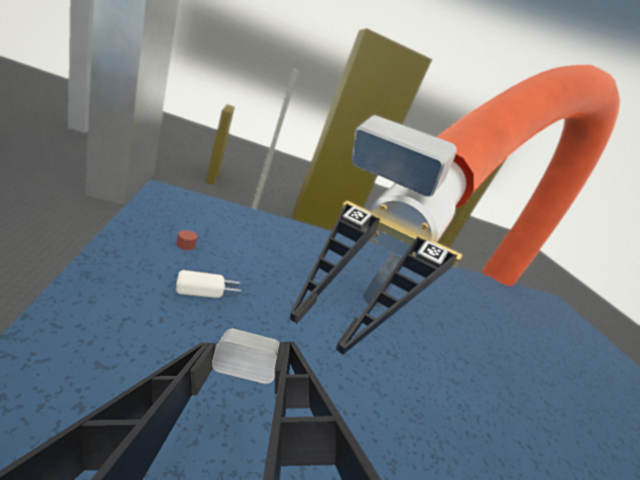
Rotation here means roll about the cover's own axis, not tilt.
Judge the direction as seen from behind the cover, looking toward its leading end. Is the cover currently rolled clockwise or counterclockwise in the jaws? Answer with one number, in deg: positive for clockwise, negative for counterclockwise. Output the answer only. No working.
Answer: +15.9
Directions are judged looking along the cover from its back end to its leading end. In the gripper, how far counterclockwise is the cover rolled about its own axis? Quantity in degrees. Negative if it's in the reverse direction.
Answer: -15.9
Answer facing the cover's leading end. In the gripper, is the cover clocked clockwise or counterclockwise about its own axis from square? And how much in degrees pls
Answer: counterclockwise, 15.9°
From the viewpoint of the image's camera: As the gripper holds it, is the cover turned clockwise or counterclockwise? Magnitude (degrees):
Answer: clockwise, 15.9°
